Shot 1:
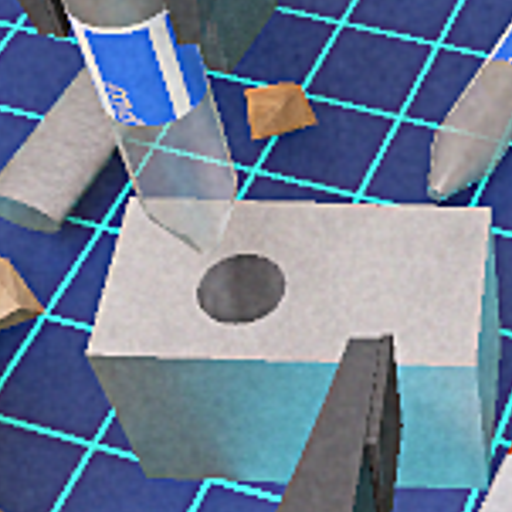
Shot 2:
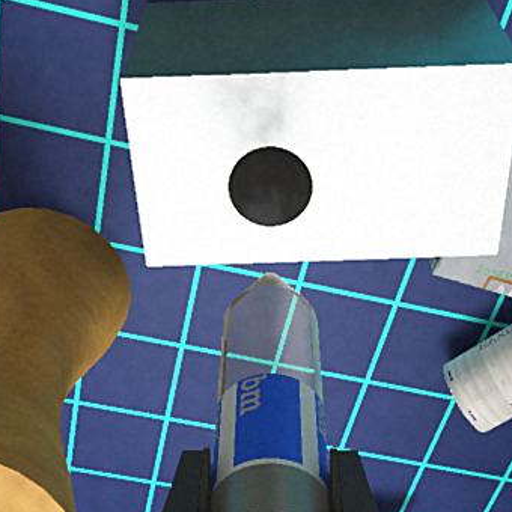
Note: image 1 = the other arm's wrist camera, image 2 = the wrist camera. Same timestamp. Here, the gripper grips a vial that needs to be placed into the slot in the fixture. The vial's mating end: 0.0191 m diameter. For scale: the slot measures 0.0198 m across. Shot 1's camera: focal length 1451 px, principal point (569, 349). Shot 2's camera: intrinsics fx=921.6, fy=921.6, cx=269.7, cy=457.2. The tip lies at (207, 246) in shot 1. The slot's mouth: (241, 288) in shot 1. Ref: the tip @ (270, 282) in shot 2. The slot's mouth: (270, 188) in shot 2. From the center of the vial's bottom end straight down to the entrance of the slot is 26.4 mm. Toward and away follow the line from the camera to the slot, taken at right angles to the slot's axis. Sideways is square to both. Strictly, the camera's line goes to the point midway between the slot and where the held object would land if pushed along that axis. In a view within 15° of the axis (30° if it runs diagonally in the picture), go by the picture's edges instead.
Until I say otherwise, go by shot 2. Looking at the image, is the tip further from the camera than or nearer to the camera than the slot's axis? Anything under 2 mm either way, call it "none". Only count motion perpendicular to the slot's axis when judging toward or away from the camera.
further
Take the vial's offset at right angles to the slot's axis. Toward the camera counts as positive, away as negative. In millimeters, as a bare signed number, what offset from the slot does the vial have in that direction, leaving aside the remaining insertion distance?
-9.0
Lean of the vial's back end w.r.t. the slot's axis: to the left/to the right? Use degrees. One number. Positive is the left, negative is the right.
0
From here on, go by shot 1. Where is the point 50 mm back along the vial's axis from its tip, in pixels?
(148, 69)
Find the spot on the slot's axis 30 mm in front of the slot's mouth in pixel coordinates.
(213, 201)
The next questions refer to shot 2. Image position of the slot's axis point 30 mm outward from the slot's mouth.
(270, 253)
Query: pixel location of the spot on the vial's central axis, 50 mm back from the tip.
(270, 432)
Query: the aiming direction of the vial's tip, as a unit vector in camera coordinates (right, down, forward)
[0.00, -0.67, 0.75]
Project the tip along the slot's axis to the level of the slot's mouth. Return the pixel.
(270, 223)
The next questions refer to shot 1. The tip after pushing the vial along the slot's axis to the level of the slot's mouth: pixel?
(232, 321)
